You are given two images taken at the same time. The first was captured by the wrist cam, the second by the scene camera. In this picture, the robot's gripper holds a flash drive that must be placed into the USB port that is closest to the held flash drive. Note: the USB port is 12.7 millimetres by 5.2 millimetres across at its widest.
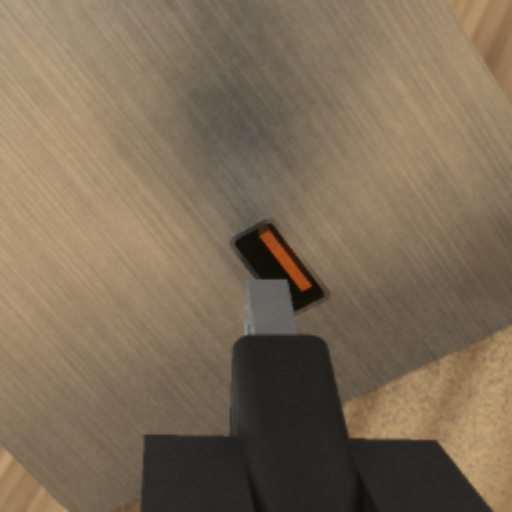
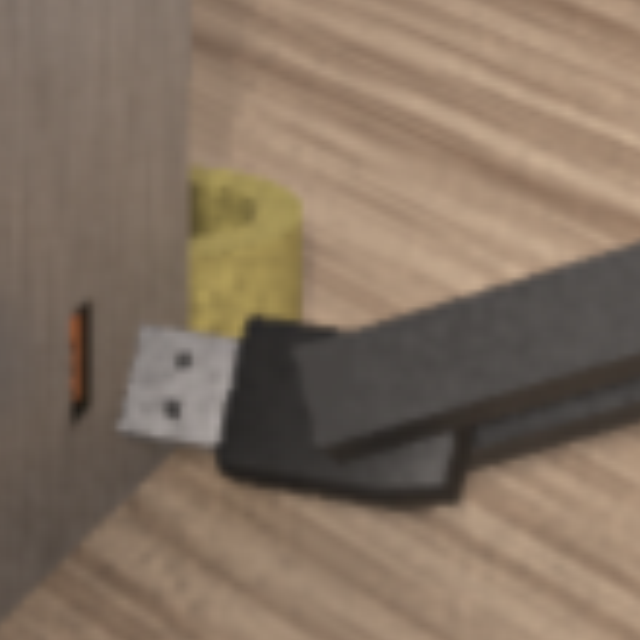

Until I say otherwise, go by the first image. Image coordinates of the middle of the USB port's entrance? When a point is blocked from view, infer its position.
(280, 269)
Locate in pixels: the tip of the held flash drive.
(264, 321)
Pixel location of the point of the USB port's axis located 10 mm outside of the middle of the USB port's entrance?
(290, 324)
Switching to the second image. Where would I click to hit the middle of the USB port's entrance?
(80, 361)
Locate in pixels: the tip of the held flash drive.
(135, 381)
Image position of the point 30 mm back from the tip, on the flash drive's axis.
(402, 425)
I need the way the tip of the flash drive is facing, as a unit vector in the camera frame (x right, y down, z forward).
[-0.88, -0.15, 0.46]
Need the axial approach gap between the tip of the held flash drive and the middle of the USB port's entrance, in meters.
0.008 m
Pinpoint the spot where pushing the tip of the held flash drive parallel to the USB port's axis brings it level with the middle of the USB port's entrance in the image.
(69, 370)
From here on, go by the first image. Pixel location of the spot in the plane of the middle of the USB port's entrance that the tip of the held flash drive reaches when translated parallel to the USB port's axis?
(258, 279)
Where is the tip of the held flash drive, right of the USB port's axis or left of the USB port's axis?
Left
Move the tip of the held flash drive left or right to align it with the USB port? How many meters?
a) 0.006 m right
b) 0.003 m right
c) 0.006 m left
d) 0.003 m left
b
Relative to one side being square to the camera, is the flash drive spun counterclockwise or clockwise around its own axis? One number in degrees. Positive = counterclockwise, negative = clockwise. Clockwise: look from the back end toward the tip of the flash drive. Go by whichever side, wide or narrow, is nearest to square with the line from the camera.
-9
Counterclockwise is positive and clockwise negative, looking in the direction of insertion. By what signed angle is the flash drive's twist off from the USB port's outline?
-34°
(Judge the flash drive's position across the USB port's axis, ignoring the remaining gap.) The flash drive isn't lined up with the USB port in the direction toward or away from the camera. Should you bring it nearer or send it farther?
Nearer
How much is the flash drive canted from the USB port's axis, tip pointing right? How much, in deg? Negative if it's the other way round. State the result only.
0
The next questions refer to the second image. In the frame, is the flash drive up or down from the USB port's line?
It's down from the line in the frame.
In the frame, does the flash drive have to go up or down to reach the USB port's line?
It has to go up in the frame.
